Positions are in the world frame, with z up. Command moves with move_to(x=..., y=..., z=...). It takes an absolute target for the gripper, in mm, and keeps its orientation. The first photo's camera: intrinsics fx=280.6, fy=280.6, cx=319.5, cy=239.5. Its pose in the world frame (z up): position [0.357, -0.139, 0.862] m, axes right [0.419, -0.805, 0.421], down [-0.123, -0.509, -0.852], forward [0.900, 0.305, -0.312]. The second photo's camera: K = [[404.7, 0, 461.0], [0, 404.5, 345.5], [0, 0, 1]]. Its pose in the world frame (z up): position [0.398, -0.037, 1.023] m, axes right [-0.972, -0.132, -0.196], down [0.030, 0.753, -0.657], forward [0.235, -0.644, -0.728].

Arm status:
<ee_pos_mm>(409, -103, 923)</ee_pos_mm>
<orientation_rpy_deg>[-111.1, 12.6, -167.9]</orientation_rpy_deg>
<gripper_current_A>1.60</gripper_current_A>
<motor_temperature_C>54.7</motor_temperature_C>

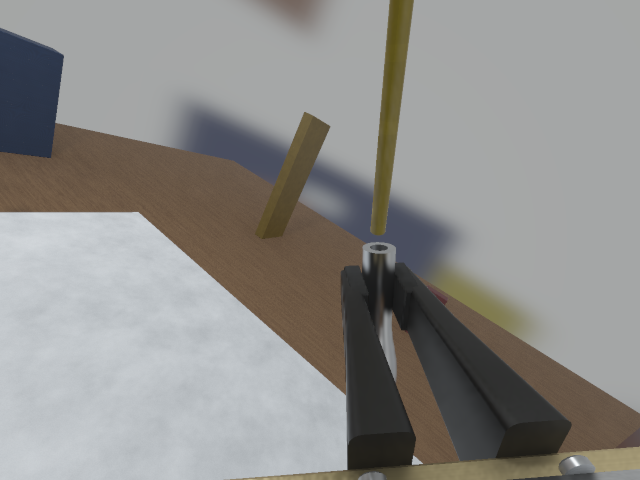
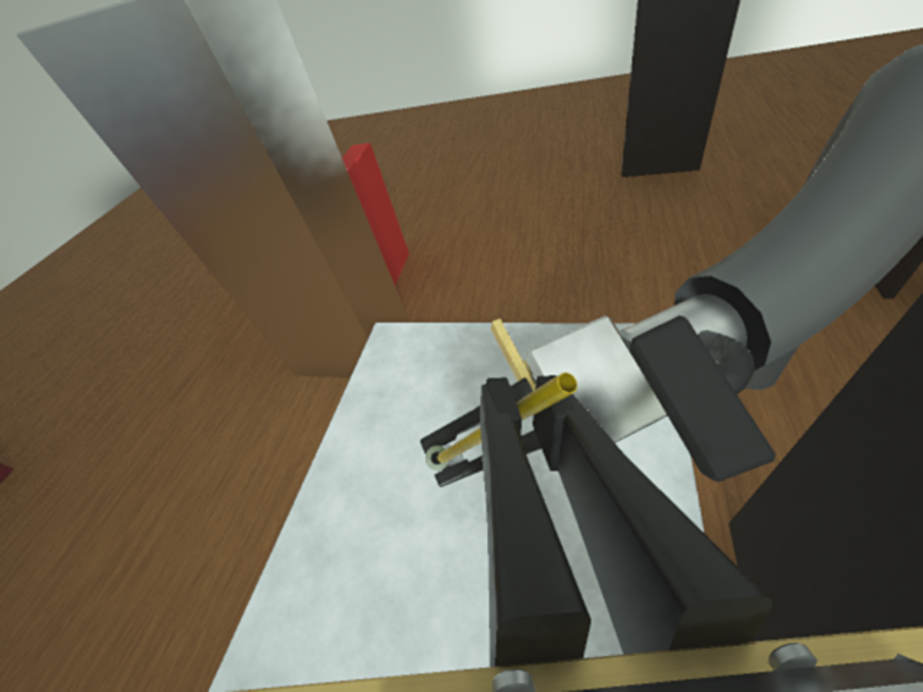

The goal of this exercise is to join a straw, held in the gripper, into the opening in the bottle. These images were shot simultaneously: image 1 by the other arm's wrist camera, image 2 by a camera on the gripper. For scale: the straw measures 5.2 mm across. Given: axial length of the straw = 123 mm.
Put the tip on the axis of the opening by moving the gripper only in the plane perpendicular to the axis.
move_to(x=413, y=-103, z=924)
